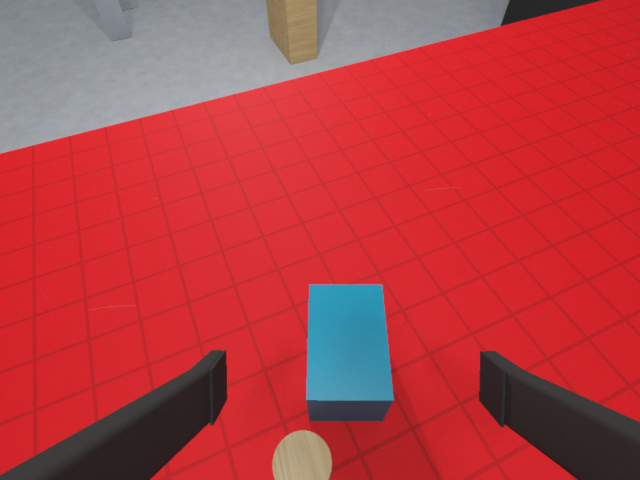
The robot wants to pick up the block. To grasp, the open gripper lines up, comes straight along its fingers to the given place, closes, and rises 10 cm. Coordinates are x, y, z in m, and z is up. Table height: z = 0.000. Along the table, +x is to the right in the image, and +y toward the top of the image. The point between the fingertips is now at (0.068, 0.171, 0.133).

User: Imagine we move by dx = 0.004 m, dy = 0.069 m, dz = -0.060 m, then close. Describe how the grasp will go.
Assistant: The fingers miss it, and close on air.

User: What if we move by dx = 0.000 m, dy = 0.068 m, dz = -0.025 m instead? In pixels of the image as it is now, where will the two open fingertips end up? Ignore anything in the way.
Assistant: (255, 257) and (432, 257)
